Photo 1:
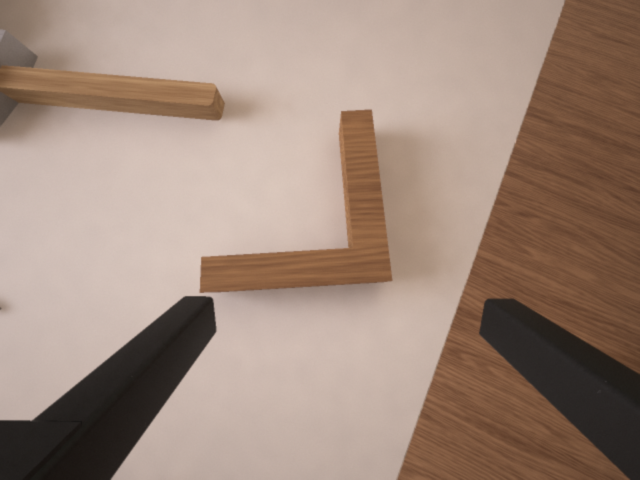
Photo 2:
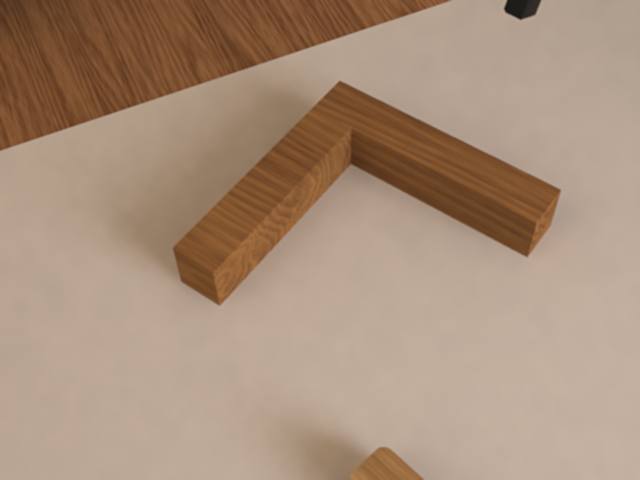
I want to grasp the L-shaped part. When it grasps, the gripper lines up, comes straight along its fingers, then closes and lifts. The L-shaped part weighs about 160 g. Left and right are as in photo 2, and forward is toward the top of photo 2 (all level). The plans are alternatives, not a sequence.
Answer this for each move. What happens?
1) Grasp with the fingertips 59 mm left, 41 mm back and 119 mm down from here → It's held firmly, and lifts cleanly.
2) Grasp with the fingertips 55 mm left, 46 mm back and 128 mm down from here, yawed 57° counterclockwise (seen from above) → A finger hits the L-shaped part on the way in.
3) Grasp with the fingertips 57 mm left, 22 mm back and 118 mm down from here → A finger hits the L-shaped part on the way in.
